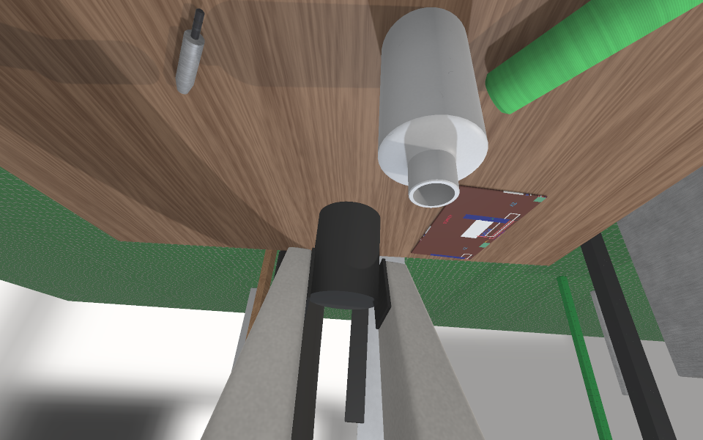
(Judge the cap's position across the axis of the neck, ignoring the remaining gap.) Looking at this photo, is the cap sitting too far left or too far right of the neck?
It's sitting too far left.
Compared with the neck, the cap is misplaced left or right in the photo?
Left
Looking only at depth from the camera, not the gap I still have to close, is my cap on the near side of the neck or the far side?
It's on the far side.
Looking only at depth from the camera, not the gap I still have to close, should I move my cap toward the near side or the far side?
Toward the near side.
